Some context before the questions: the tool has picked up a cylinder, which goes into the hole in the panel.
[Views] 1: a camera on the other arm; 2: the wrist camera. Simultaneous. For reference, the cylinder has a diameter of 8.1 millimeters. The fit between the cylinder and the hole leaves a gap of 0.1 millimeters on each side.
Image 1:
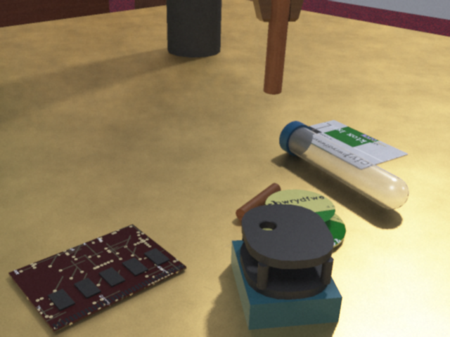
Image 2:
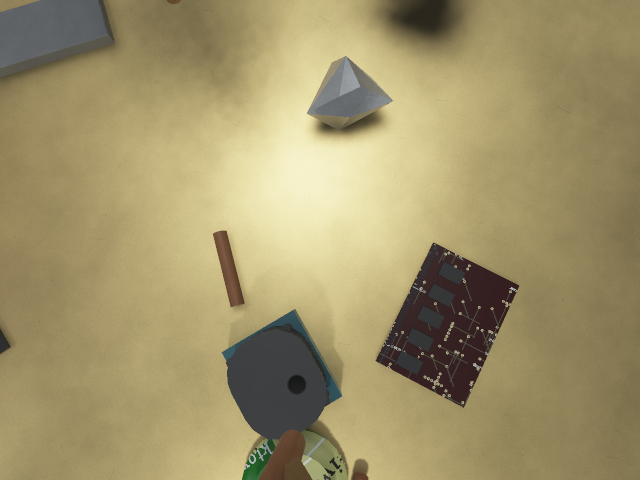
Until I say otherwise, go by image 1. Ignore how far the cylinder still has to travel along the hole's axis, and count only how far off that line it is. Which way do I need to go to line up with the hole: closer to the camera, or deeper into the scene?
Closer to the camera.
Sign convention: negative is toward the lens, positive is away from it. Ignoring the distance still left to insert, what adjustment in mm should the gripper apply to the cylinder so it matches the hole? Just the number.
-2.8
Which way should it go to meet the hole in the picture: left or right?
Right
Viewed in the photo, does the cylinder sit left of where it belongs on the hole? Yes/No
Yes
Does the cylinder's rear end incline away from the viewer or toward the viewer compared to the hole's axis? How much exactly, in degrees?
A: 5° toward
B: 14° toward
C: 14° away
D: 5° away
A
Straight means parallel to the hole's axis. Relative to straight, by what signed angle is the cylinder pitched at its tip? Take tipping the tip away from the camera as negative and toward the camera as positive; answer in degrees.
-5°
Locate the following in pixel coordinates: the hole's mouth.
(267, 225)
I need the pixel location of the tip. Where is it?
(272, 90)
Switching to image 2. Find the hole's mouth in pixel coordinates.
(296, 384)
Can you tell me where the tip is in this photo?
(292, 443)
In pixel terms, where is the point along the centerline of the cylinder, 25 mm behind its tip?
(280, 473)
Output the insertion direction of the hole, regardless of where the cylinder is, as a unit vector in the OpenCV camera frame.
[0.01, 0.12, 0.99]
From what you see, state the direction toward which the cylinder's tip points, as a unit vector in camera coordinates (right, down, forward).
[0.05, 0.21, 0.98]
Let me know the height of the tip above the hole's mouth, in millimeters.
68.1 mm
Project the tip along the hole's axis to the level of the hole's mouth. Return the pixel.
(303, 389)
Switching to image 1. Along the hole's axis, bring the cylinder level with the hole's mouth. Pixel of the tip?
(263, 221)
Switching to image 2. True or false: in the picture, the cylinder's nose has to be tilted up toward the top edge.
True
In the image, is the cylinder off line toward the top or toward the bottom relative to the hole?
Toward the bottom
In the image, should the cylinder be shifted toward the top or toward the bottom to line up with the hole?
Toward the top
